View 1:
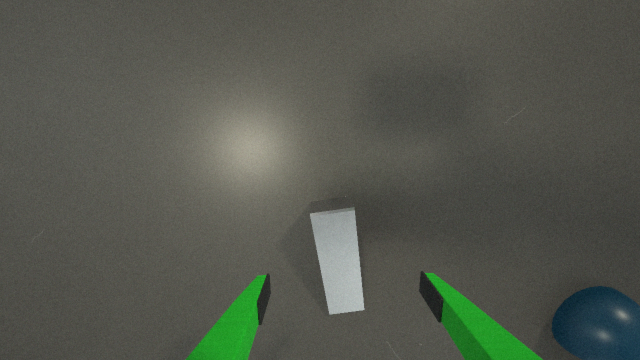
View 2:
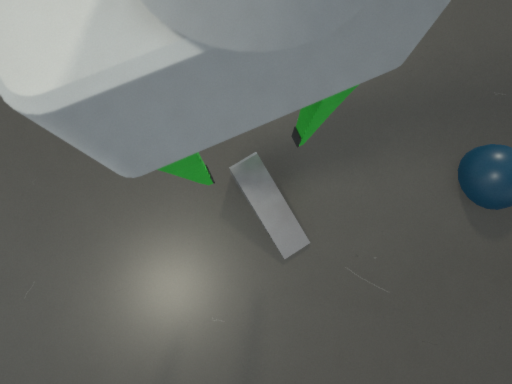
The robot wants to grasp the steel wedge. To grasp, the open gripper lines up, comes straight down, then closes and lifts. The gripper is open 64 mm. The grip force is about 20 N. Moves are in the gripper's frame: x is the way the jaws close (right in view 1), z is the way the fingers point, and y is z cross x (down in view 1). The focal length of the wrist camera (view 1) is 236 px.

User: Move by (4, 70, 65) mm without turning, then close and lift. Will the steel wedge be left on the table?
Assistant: Yes

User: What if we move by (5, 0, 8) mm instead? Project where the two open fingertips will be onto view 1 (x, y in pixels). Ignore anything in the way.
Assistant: (285, 272) and (423, 270)

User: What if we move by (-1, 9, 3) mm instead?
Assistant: (269, 297) and (412, 295)

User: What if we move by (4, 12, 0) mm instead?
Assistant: (280, 307) and (426, 305)
